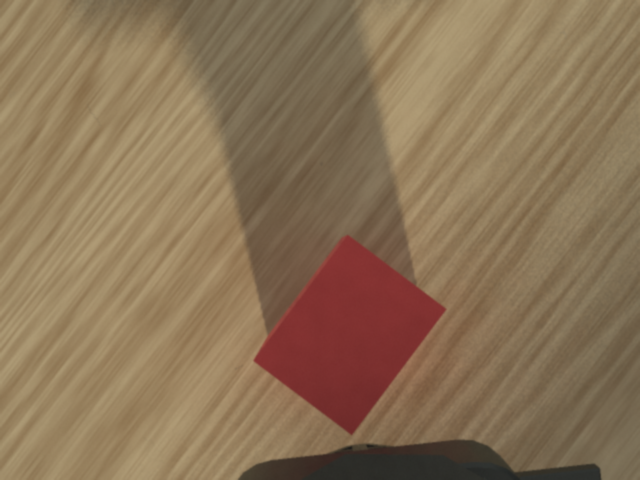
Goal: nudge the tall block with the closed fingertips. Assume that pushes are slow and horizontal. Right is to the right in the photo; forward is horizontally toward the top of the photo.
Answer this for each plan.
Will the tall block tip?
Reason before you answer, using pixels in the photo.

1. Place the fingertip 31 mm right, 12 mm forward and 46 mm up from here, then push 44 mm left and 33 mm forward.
Center of mass: [346, 324]
Path: [483, 449] to [319, 325]
The push is 68 mm up, and the edge of the base is 17 mm past the center of mass.
Tipping takes table friction over about 0.2, and most tables have more.
Answer: Yes
